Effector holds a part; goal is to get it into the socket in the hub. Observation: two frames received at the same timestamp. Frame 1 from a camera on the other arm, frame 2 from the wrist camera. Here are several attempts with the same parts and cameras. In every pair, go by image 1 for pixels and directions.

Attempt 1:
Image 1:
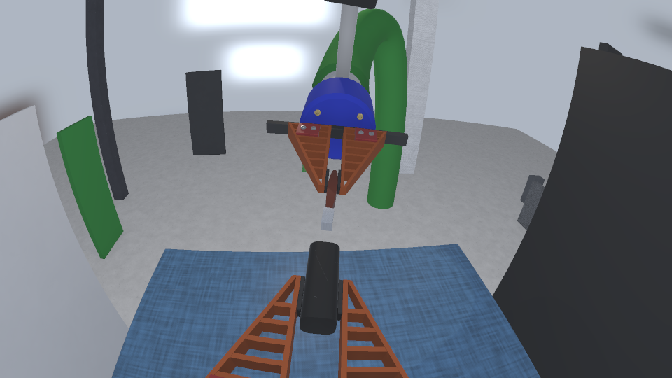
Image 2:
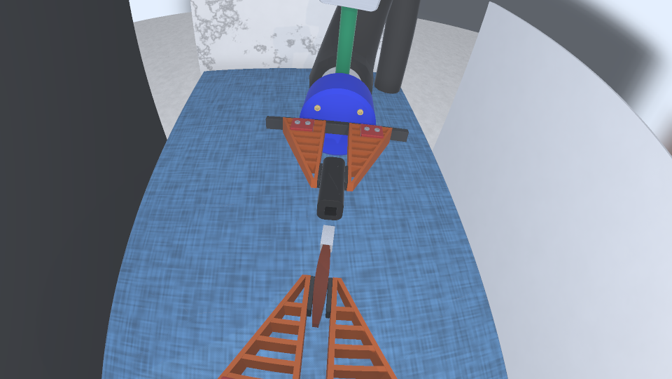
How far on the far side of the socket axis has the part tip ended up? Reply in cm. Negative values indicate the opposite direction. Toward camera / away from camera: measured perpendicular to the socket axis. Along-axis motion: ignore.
-0.31
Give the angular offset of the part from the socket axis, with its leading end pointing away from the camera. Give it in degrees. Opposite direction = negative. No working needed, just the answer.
0
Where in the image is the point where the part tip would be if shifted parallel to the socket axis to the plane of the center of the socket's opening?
(324, 249)

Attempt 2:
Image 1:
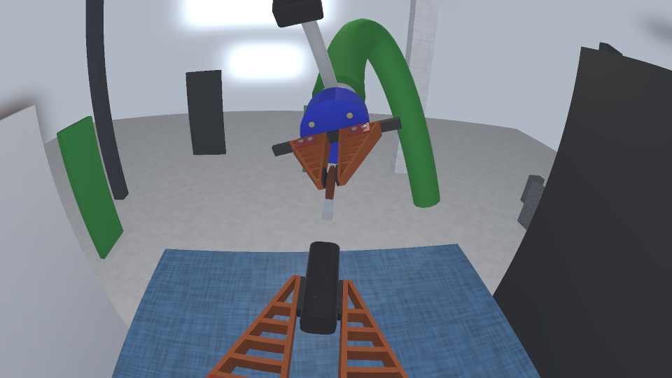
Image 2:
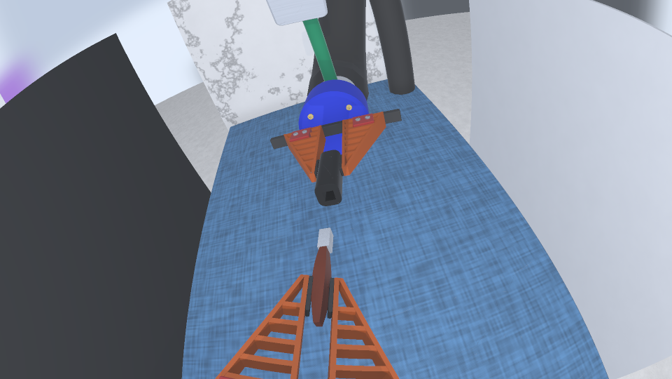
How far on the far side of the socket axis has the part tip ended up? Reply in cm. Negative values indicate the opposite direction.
0.14
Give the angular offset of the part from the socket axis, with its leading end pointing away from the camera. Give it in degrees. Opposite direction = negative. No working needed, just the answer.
-1
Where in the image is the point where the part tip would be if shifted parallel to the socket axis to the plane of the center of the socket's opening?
(323, 254)

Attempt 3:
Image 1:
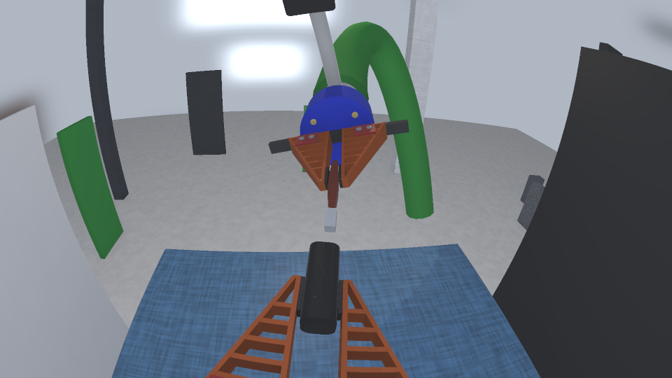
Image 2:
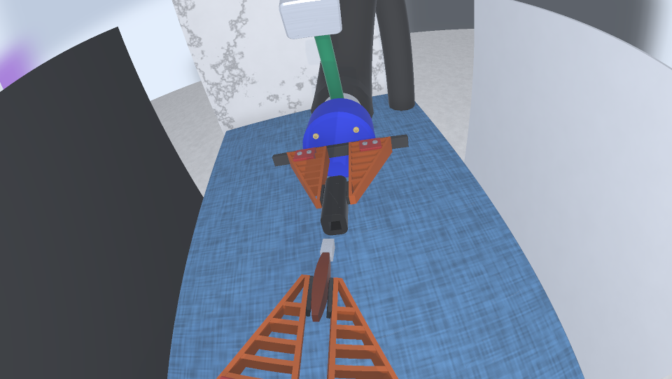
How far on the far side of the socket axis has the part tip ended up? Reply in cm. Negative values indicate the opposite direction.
-0.19
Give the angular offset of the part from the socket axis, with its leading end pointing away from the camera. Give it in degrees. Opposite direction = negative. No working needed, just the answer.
11
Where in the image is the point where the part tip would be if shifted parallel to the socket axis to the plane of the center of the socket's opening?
(328, 250)

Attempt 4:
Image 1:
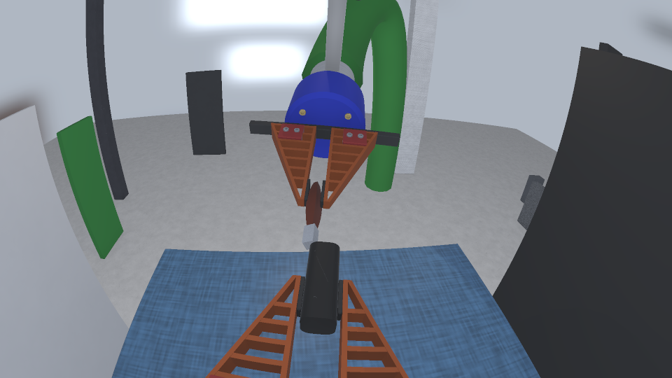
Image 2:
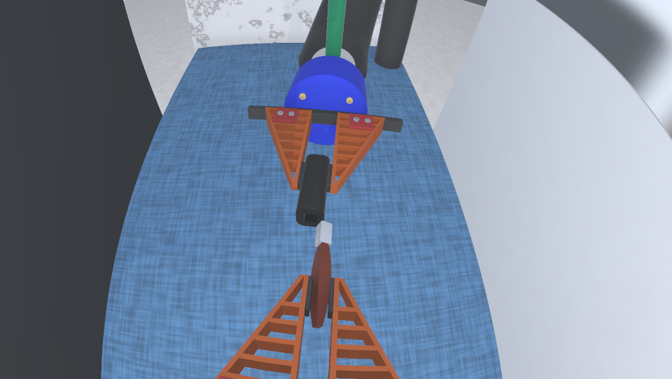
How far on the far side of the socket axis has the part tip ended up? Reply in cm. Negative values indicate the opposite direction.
-0.03
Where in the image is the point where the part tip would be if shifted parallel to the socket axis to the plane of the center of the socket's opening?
(308, 250)

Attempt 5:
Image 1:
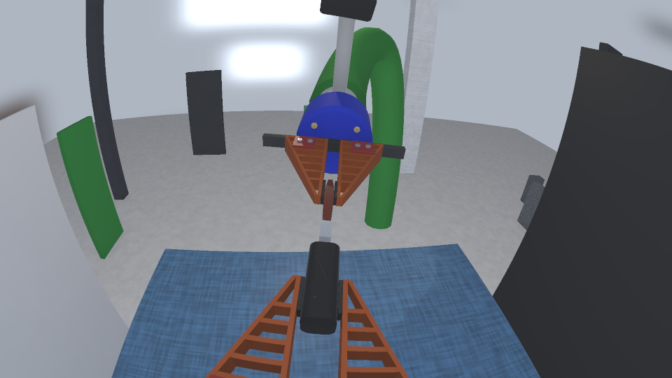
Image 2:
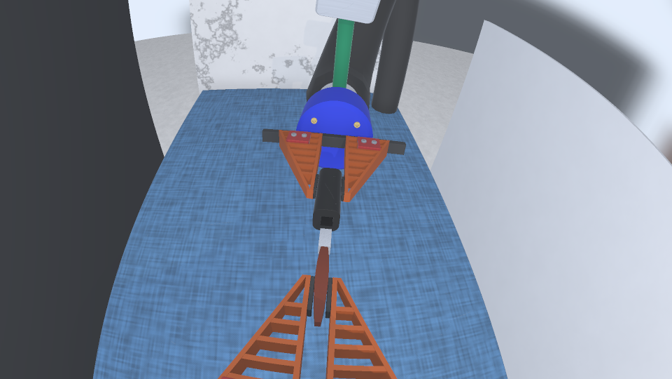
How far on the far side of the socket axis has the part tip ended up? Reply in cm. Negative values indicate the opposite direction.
0.00
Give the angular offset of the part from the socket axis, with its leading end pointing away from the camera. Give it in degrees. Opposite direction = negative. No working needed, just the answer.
0
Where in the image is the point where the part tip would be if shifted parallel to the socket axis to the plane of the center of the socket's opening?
(323, 253)
